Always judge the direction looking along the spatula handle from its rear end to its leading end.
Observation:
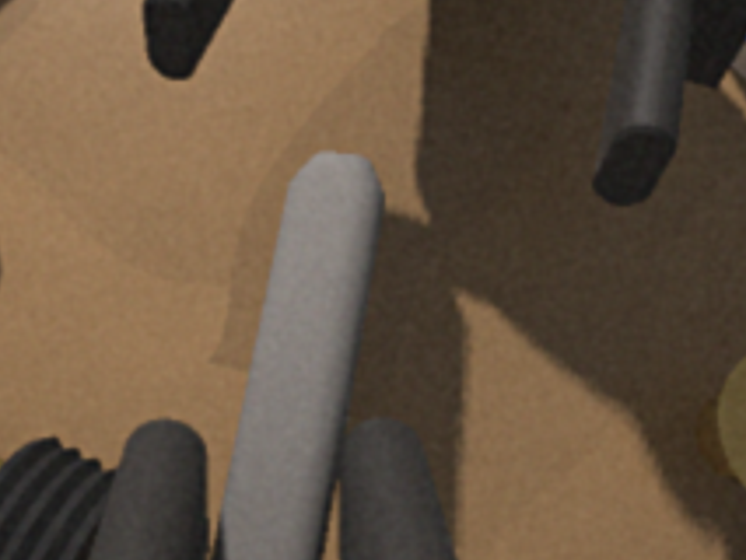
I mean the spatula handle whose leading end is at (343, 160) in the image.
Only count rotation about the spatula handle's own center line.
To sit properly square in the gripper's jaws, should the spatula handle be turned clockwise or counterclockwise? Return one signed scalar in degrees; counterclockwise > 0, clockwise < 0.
-15.9
